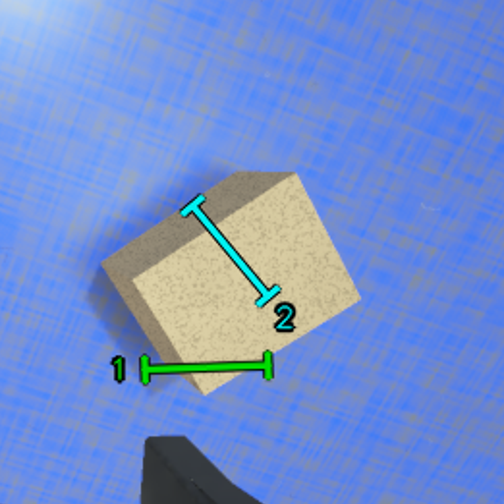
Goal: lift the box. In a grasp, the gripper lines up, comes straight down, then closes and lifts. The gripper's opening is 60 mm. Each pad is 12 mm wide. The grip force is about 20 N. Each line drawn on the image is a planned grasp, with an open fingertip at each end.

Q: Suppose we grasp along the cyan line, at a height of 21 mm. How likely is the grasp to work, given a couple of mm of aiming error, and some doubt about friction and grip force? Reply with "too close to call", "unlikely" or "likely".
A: unlikely
